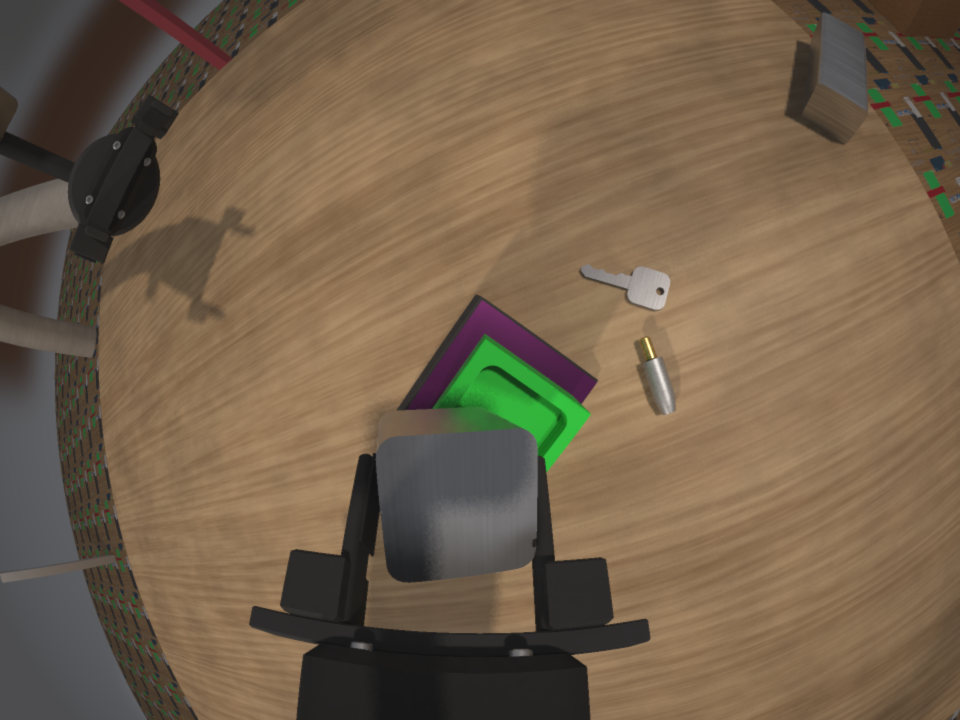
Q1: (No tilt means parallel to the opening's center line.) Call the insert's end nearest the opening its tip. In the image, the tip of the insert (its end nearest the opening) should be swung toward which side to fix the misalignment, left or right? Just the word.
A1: right
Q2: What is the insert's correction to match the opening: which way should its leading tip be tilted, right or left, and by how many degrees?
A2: Right, 13 degrees
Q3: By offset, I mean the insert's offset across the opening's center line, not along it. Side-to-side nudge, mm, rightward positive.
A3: 20.7 mm
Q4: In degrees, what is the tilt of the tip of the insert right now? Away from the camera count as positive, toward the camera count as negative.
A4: +7°
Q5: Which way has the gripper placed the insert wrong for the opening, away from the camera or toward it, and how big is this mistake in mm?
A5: Away from the camera, 8.0 mm.
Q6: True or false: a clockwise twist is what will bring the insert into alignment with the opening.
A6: True
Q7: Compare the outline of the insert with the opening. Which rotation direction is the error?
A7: Counterclockwise
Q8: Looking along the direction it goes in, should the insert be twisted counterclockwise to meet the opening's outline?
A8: No.
